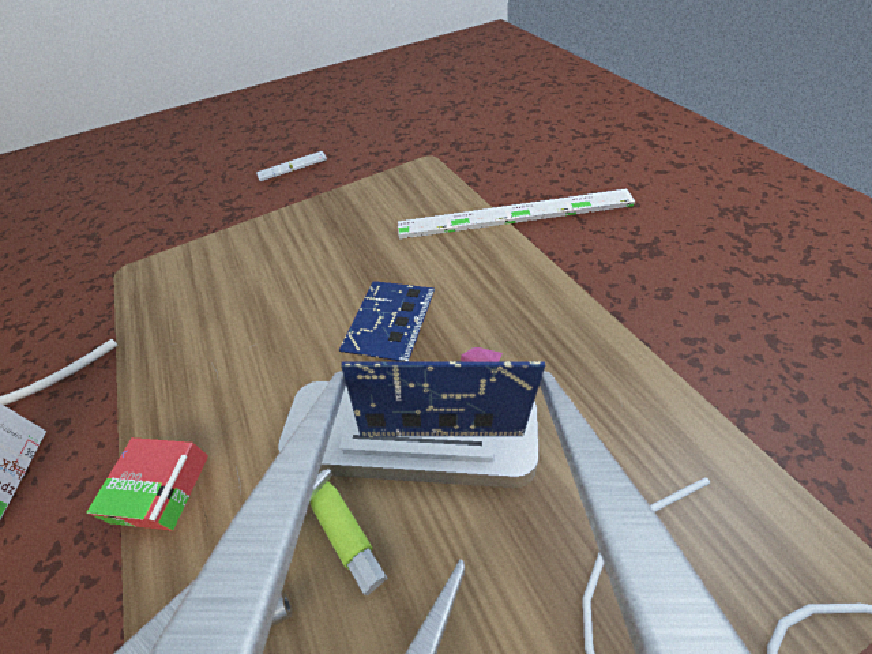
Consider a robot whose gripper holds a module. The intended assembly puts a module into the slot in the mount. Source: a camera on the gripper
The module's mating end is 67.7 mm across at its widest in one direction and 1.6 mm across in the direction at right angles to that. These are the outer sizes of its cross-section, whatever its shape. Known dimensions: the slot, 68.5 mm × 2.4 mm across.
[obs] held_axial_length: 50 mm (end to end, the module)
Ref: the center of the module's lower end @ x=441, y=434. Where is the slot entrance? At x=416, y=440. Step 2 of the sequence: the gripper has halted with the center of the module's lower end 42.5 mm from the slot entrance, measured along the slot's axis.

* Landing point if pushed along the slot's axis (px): x=449, y=474
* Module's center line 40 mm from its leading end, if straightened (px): x=431, y=382
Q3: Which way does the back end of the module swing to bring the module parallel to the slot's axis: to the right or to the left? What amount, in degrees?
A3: Left, 6°
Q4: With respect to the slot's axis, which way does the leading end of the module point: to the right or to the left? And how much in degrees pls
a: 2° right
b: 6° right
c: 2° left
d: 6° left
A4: d
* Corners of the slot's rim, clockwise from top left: x=354, y=434, x=481, y=441, x=481, y=445, x=353, y=438
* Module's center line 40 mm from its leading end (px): x=442, y=380
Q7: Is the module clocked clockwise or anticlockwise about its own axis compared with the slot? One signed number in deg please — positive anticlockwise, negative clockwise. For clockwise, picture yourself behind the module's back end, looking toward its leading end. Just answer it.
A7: 6
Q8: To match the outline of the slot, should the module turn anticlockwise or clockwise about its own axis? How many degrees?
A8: Clockwise, 6°
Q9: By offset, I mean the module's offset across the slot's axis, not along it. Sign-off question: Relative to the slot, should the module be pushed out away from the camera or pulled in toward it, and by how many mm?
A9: Out away from the camera, 23 mm
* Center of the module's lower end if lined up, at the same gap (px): x=403, y=397
